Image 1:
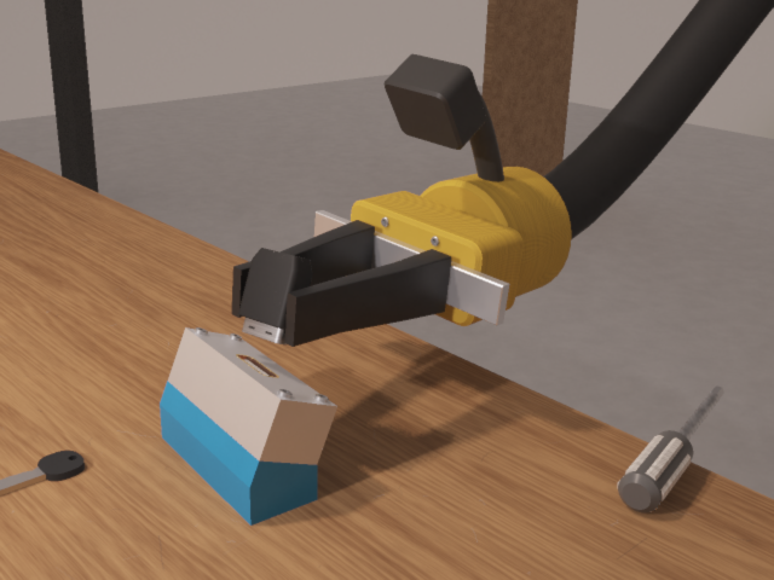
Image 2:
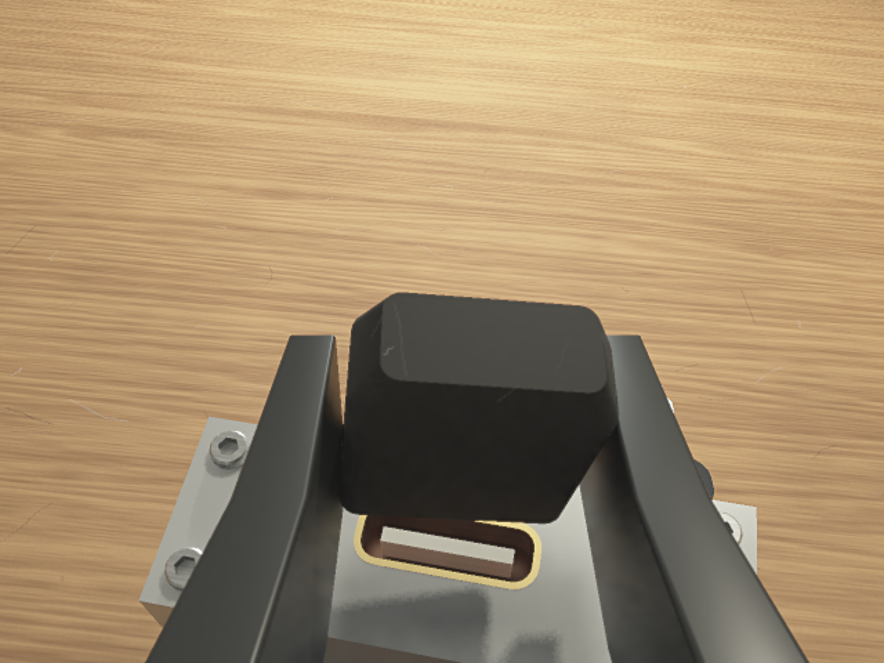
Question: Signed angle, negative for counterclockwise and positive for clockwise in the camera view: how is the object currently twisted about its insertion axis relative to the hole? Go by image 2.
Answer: -10.7°

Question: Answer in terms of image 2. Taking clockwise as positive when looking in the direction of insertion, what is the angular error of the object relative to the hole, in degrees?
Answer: -10.7°

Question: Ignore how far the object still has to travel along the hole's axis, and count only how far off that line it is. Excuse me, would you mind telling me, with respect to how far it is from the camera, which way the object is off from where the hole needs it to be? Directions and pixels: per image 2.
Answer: Too far from the camera

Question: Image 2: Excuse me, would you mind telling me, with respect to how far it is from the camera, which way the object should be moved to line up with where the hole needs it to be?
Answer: Nearer the camera

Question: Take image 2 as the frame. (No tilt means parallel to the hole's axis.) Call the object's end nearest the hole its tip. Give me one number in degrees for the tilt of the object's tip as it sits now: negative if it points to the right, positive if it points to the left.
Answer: +7.9°

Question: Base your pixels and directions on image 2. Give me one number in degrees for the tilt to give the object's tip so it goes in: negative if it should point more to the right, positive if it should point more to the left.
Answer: -7.9°
